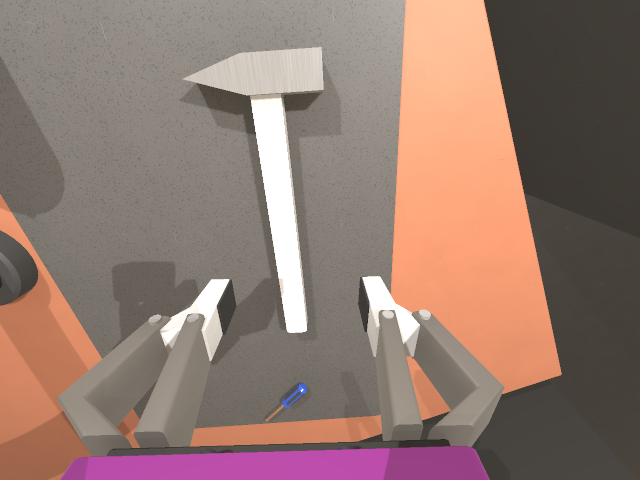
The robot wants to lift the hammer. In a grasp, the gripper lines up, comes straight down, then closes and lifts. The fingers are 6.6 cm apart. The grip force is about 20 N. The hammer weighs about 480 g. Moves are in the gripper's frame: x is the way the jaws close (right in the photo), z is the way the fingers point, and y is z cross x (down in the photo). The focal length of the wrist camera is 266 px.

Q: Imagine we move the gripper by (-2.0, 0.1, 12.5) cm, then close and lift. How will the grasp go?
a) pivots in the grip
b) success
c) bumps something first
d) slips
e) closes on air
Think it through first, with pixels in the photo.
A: Open fingertips: (248, 212) and (317, 211)
Their height above the table: 0.8 cm
Way in: clear.
The fingers overlap it by 1.1 cm from their tips.
Width at the pads: 2.4 cm
Once gripped, the pads press on it head-on.
Weight: about 480 g
Center of mass: (271, 102), 9.3 cm horizontally from the middle of where it's gripped
That's more twist than the pads can resist.
Answer: a

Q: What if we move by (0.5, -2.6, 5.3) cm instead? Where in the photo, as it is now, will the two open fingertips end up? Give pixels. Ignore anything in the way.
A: (257, 211) and (356, 210)

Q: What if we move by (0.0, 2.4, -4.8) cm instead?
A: (211, 414) and (373, 410)
